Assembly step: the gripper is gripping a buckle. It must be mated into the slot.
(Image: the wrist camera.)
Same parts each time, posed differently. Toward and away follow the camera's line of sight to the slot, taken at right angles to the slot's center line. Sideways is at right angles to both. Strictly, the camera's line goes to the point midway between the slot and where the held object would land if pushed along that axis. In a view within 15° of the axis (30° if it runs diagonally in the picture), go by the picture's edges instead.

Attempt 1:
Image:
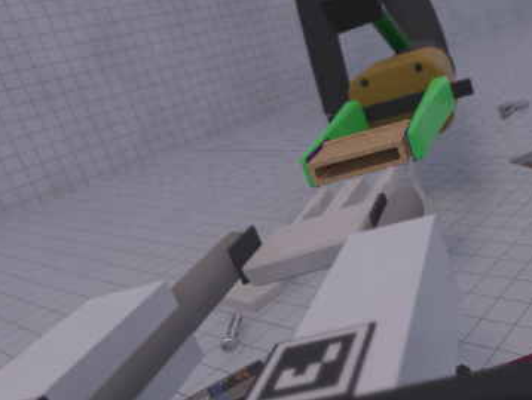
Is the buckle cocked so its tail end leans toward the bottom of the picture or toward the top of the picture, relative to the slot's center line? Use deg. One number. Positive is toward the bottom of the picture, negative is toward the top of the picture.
8

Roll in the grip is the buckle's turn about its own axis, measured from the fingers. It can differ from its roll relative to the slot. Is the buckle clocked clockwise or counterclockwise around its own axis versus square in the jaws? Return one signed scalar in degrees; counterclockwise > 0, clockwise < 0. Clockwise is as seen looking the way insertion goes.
7

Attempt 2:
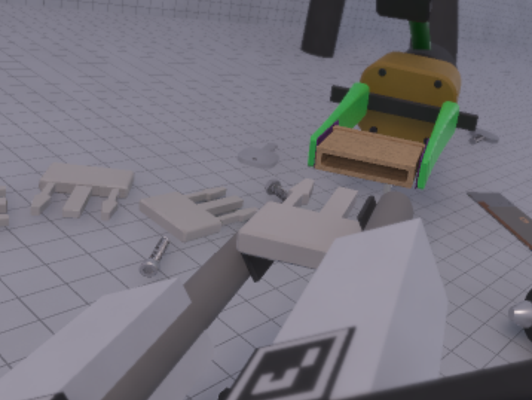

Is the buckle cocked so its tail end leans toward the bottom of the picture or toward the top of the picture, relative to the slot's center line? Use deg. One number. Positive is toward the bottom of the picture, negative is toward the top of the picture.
0

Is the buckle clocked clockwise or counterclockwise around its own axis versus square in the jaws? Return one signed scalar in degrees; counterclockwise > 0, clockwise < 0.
-29

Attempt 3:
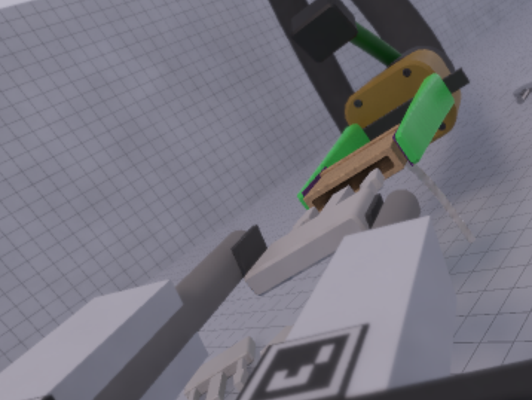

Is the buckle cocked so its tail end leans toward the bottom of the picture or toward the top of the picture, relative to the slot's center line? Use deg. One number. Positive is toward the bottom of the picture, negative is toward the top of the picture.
0

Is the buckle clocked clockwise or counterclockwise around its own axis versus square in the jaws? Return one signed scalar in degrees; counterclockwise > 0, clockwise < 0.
16

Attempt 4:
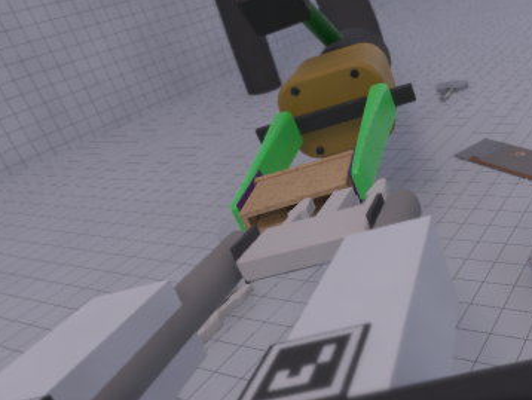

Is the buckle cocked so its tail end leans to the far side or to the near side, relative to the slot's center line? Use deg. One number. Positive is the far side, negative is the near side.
-2

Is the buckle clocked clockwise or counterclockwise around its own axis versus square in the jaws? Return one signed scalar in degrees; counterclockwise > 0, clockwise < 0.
0

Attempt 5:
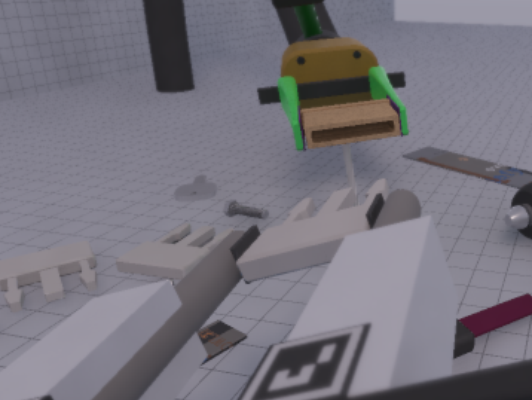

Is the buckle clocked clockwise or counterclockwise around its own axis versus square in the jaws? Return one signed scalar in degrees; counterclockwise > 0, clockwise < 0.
0

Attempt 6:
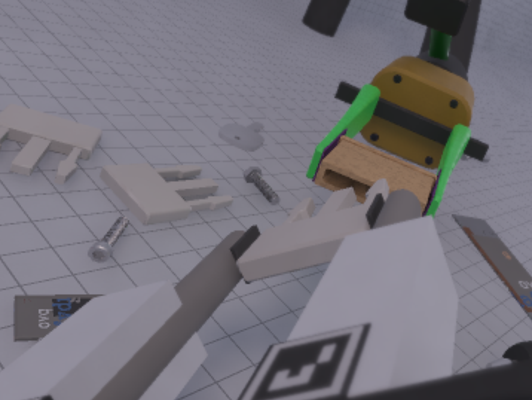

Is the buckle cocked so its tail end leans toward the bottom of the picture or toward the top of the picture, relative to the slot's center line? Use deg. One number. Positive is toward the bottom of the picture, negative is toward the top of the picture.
0

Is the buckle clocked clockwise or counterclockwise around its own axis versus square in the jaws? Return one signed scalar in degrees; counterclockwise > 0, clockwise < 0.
0

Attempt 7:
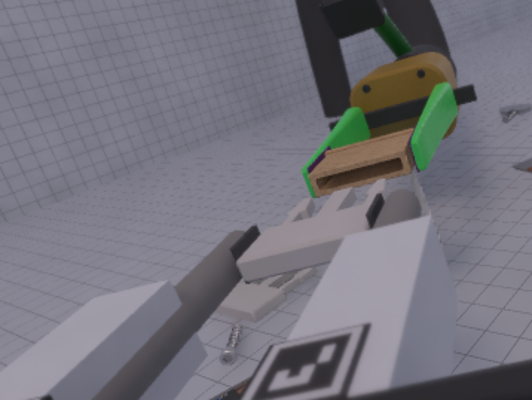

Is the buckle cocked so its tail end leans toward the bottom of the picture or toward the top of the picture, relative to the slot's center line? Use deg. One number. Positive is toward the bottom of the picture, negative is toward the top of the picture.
0

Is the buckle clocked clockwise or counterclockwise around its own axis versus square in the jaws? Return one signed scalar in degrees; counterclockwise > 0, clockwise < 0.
0

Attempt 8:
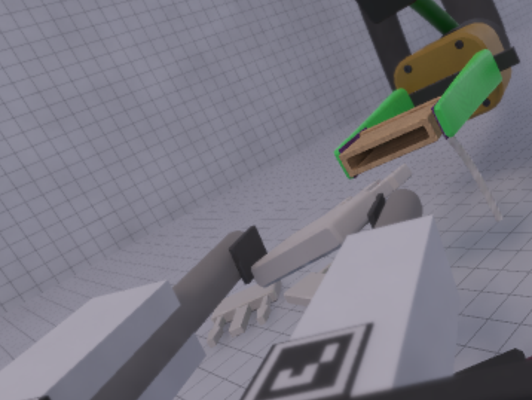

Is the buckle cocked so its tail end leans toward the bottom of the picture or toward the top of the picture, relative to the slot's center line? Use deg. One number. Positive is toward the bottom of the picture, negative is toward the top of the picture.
4

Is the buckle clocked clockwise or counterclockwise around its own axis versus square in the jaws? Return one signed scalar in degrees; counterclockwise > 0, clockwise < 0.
19
